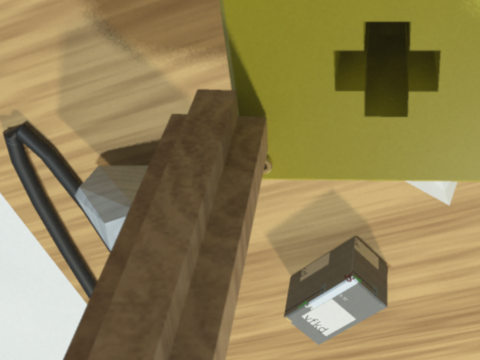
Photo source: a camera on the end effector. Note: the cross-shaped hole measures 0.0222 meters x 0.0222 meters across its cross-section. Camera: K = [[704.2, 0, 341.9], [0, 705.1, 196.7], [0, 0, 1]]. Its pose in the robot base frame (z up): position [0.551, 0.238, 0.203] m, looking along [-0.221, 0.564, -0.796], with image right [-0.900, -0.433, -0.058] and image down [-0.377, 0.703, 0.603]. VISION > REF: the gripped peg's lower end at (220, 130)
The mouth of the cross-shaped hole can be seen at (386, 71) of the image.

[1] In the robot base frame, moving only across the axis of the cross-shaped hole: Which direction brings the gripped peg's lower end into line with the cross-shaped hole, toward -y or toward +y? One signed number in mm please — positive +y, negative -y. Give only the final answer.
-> -30
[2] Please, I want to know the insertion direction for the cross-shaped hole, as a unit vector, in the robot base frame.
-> [0.00, 0.00, -1.00]
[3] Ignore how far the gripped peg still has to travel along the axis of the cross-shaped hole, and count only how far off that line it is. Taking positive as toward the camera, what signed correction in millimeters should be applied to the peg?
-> +23 mm
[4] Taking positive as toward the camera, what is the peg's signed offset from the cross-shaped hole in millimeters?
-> -23 mm
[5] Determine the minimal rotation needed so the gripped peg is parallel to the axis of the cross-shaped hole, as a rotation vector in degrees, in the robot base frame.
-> [-2, 1, 0]
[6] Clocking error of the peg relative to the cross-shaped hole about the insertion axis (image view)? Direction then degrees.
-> CW 3 deg
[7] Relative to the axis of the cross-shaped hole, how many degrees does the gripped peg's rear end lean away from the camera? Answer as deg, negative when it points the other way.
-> -2
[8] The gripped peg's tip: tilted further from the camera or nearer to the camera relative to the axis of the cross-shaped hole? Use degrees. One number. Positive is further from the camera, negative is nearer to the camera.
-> 2
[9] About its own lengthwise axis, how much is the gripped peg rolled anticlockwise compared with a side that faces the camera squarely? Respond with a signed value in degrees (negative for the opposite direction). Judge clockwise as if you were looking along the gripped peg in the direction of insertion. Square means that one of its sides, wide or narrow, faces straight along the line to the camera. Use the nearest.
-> 19
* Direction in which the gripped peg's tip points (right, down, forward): [0.02, -0.59, 0.81]
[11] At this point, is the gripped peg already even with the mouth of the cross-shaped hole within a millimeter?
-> Yes
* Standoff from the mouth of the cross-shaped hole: 1 mm
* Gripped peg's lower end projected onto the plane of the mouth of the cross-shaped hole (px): (221, 129)
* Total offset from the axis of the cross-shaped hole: 40 mm
